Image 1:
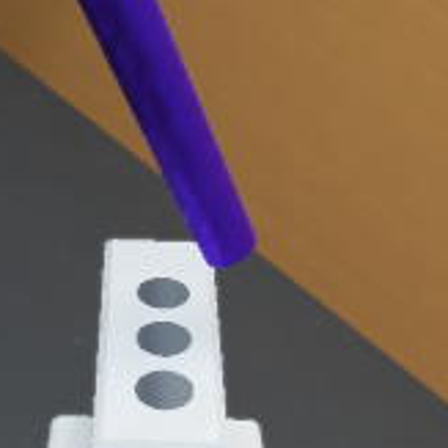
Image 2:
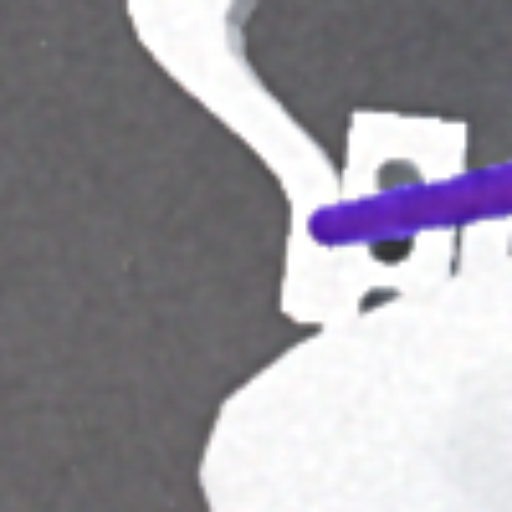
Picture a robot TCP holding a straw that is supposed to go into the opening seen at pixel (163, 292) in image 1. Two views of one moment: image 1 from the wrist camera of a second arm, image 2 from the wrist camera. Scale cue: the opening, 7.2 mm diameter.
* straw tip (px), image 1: (230, 248)
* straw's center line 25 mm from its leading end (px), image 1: (132, 33)
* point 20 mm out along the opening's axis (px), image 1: (167, 146)
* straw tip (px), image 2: (329, 226)
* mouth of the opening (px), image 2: (382, 307)
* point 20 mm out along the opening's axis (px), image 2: (375, 295)
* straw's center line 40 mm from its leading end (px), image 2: (468, 198)
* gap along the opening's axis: 13 mm
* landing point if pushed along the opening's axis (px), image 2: (336, 238)
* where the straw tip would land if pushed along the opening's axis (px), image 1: (221, 339)

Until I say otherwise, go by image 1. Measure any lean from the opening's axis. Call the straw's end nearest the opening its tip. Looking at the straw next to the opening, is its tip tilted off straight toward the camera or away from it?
Its tip is tilted off away from the camera.

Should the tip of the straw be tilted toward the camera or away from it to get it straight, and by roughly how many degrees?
Toward the camera, 2.7°

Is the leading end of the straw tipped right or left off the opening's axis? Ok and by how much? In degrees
right, 26.5 deg

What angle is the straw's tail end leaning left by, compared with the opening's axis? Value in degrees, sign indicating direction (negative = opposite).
+26.5

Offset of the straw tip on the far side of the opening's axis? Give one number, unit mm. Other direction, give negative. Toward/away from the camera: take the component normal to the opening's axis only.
-9

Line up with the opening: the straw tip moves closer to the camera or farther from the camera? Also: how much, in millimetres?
farther, 9 mm

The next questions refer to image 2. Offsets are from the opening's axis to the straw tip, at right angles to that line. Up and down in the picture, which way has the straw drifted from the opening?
Up

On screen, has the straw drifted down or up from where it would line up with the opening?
Up
